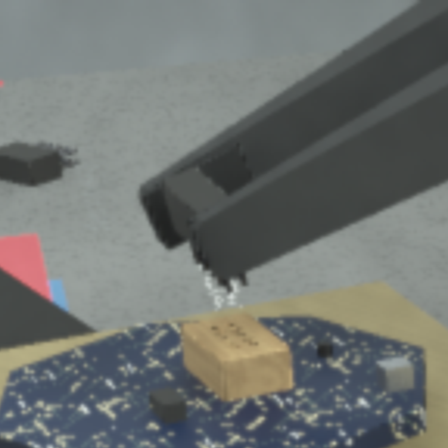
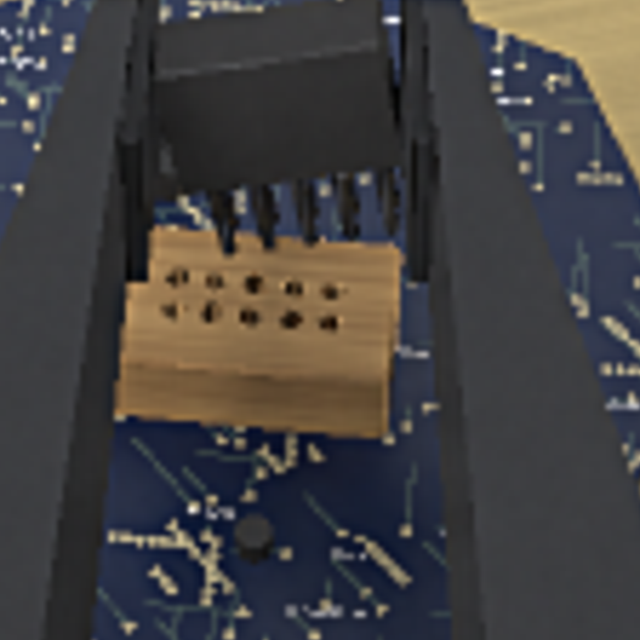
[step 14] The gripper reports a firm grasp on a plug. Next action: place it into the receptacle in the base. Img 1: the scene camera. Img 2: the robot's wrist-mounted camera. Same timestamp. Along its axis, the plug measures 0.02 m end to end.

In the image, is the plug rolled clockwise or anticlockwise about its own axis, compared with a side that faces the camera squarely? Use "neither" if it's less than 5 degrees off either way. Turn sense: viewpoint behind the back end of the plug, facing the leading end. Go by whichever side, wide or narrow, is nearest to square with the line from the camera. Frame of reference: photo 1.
anticlockwise
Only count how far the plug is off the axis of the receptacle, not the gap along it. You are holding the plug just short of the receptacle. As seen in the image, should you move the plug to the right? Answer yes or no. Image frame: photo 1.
Yes
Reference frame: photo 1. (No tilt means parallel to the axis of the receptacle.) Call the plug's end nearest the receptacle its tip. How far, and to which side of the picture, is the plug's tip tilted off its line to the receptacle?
8° to the right
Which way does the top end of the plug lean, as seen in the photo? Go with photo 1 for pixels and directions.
Left
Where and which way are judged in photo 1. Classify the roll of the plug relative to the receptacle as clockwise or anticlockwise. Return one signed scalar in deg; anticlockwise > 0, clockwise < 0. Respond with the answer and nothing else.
+6
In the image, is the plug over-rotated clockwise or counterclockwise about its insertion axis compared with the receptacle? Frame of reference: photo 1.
counterclockwise
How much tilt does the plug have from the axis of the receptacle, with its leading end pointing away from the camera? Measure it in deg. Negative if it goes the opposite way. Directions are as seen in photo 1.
+15
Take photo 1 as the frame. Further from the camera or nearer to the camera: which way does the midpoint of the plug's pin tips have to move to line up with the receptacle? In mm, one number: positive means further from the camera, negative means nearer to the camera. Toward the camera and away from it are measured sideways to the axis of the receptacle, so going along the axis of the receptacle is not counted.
-5.2
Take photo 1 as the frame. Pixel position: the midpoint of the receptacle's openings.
[234, 335]
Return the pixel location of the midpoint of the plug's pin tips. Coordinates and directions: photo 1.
[221, 273]
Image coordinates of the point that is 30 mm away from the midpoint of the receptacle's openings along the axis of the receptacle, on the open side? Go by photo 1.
[218, 195]
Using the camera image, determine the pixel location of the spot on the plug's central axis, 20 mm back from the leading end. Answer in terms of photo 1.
[198, 192]
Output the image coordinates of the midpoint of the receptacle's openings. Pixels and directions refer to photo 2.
[252, 300]
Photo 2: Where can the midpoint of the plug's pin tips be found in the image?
[311, 228]
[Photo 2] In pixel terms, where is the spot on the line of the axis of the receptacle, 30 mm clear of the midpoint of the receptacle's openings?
[245, 75]
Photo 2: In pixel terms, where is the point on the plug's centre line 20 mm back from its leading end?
[265, 34]
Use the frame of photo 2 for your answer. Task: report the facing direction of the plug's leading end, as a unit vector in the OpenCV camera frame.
[0.19, 0.86, 0.47]
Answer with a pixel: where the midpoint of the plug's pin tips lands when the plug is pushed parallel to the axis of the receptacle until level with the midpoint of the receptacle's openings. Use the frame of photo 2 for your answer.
[311, 309]
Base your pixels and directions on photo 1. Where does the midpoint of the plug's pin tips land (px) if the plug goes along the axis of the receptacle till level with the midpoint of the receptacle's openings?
[227, 327]
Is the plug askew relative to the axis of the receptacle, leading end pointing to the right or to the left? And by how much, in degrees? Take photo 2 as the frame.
right, 10 degrees
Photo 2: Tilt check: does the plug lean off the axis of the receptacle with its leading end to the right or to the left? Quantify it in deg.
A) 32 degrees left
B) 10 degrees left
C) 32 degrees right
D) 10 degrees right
D
